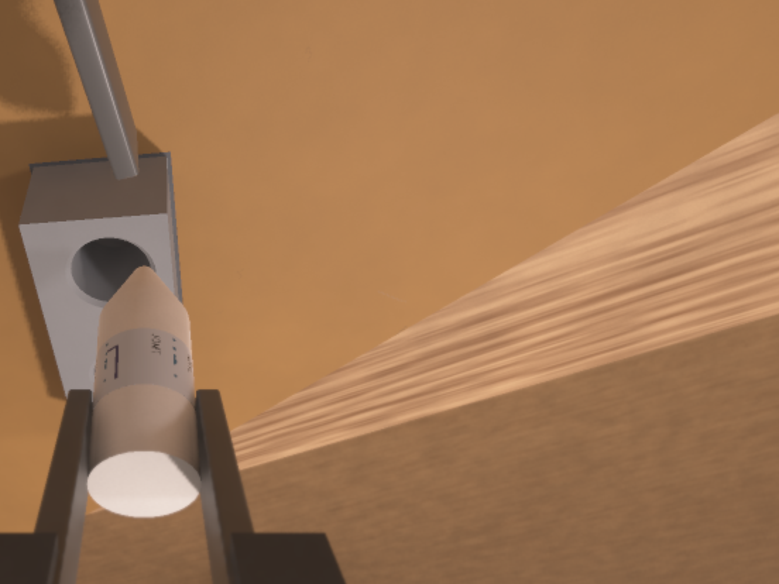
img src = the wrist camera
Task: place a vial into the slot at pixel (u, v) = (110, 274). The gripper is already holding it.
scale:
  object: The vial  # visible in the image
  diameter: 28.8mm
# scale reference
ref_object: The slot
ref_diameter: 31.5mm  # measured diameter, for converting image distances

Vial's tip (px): (144, 274)
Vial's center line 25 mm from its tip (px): (144, 322)
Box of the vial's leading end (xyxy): [133, 266, 154, 282]
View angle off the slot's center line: 38 degrees
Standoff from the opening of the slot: 24 mm
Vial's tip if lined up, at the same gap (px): (107, 314)
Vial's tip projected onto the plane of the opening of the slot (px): (145, 235)
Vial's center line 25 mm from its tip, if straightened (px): (142, 323)

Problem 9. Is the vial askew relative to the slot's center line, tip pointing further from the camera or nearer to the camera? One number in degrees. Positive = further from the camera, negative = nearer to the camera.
1

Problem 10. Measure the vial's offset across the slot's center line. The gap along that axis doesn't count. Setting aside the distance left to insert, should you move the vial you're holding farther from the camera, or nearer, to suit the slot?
Farther

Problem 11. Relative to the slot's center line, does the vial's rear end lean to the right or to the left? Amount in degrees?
1 degree right

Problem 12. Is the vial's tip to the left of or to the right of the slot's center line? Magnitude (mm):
12 mm right
